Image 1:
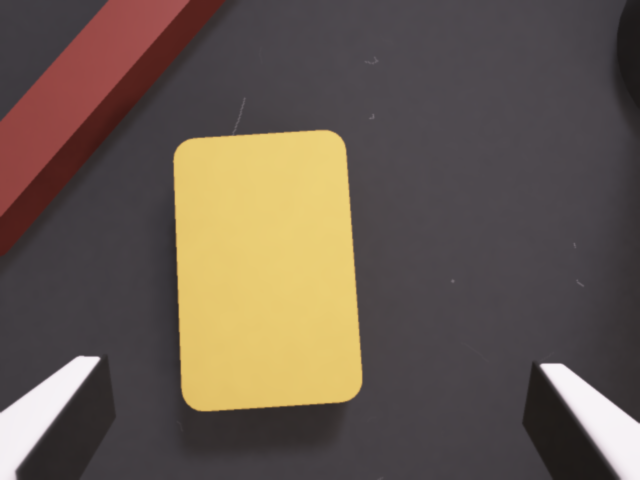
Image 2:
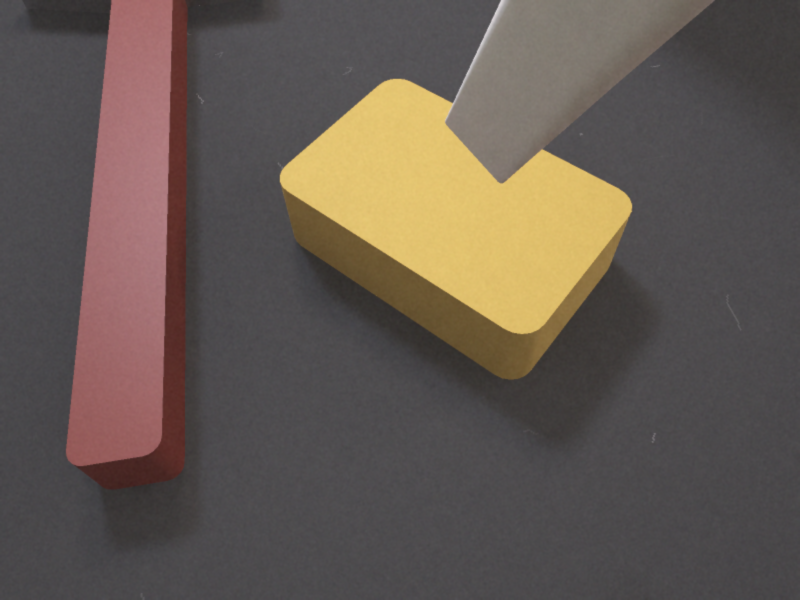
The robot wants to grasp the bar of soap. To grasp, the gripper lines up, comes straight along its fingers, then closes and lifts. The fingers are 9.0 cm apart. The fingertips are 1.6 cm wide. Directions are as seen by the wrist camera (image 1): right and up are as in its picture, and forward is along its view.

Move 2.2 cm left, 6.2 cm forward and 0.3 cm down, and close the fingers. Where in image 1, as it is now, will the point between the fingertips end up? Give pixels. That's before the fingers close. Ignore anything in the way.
(255, 345)

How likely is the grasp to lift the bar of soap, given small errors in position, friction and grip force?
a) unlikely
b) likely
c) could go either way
b
